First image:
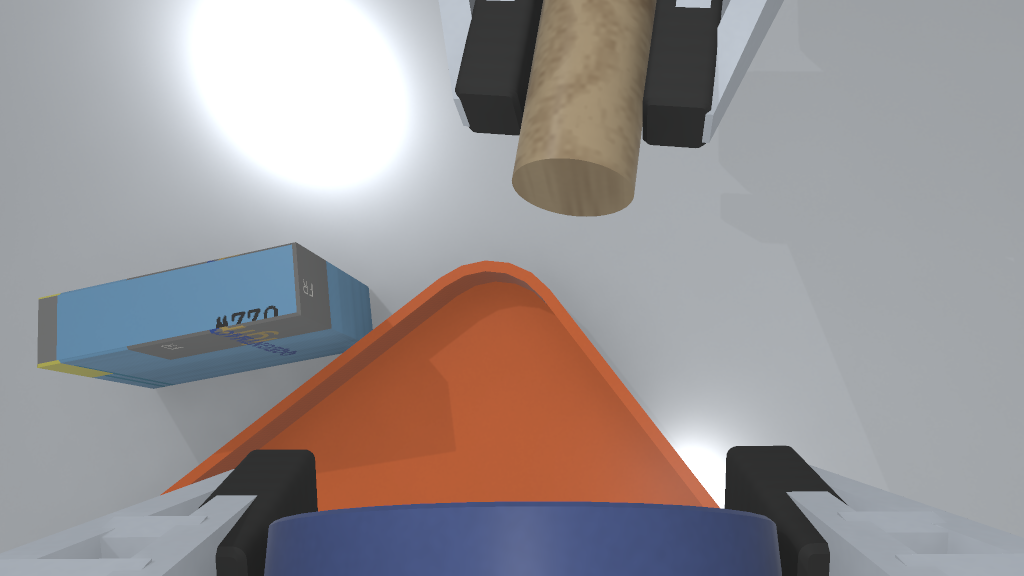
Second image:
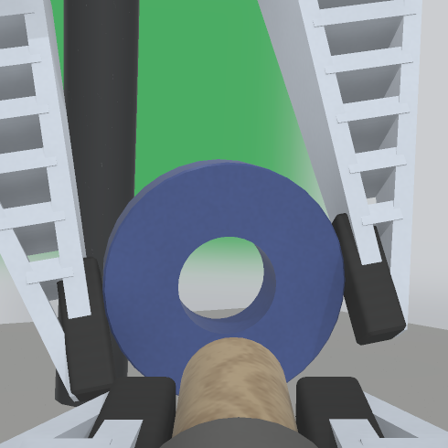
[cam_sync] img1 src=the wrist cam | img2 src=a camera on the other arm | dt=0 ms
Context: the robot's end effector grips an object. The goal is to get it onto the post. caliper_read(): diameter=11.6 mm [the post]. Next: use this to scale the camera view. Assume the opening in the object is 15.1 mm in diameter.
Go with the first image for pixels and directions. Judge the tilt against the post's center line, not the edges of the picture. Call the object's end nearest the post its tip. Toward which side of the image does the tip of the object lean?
Left
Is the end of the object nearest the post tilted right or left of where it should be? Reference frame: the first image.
left
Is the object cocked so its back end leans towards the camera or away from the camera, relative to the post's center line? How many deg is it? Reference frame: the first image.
Towards, 1 deg
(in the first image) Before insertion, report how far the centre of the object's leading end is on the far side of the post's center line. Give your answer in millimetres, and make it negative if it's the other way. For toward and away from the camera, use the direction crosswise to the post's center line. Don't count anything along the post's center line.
-4.2
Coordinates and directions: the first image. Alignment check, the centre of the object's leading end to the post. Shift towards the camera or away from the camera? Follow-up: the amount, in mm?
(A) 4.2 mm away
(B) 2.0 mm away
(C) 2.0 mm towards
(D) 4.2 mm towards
A
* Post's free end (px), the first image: (572, 189)
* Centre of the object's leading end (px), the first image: (520, 527)
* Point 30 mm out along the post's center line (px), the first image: (524, 514)
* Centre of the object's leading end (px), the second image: (227, 285)
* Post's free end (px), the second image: (233, 388)
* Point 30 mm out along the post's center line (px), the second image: (230, 314)
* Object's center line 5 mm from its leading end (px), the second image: (222, 278)
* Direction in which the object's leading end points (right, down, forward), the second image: [0.18, 0.13, -0.98]
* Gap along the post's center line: 31.3 mm
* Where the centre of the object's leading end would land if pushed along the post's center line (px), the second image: (229, 351)
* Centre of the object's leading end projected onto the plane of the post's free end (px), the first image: (573, 168)
